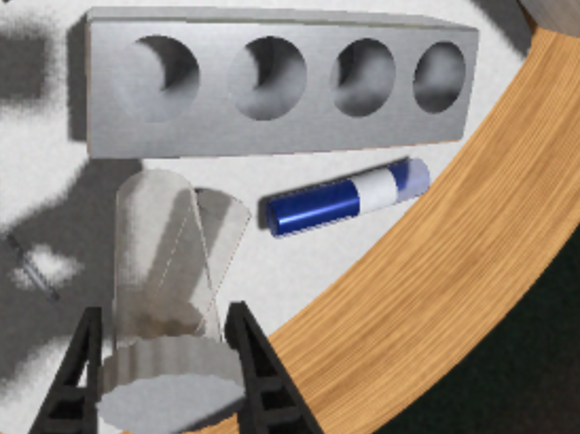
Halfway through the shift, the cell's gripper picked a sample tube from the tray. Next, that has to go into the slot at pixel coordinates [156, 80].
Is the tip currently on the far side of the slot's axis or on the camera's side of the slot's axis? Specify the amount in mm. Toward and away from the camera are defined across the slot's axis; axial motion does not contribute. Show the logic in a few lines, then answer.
Tip at (155, 198), slot at (156, 80)
Gap along the axis ≈ 10.0 mm
Pushed straight in, it lands at (152, 185)
Its miss has a component of 99.5 px away from the camera
Scale that way ≈ 2.8 px/mm
Offset = 99.5 / 2.8 = 35.5 mm
Answer: 35.5 mm to the far side
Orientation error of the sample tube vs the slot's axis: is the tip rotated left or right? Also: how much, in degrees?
5° right
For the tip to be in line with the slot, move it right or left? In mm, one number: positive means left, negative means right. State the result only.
-11.2
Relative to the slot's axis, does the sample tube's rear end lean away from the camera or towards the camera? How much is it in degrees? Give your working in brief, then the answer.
If it were straight, the sample tube would be seen about 30° from end-on
It's seen about 39° from end-on
Its rear end leans 39 - 30 = 9° away from the camera, so its tip points towards the camera
Answer: 9° away
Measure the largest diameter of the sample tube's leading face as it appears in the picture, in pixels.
71
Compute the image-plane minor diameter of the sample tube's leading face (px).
54
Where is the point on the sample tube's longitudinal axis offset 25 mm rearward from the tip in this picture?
(160, 253)
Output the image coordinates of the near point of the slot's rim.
(143, 37)
